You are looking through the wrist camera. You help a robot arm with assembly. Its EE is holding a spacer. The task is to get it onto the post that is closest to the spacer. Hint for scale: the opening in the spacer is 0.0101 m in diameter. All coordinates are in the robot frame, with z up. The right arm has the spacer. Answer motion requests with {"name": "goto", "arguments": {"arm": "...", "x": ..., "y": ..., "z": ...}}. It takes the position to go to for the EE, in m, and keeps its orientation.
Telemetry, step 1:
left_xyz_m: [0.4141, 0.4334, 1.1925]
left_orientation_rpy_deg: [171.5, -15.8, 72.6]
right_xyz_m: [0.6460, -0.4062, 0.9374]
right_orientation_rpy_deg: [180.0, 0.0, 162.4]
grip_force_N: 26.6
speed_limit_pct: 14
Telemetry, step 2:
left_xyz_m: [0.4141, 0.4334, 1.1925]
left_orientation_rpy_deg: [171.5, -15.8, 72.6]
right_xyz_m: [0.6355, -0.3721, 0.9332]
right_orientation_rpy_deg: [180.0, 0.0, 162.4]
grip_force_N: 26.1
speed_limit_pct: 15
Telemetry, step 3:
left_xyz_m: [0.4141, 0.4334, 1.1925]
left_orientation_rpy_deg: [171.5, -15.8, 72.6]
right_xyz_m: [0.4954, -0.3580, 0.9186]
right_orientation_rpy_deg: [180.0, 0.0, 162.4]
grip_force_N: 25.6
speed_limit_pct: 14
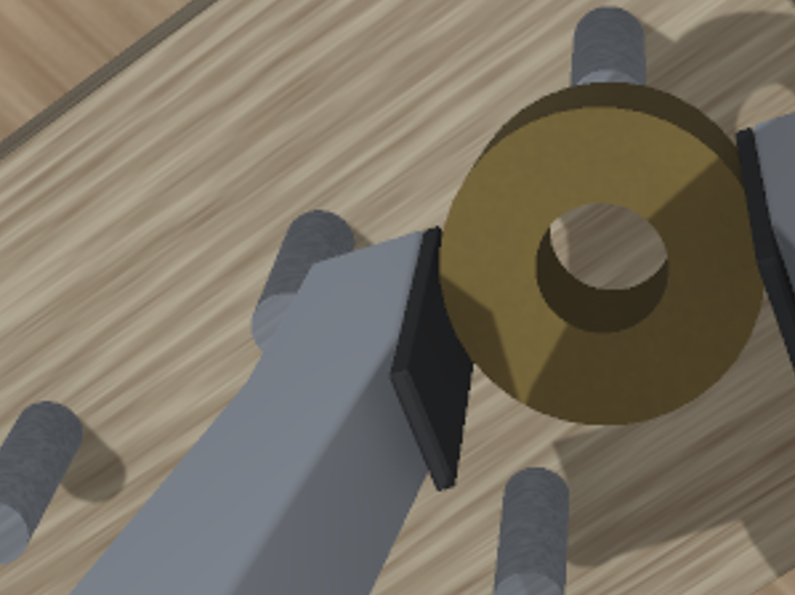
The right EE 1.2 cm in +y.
{"name": "goto", "arguments": {"arm": "right", "x": 0.4954, "y": -0.3460, "z": 0.9186}}
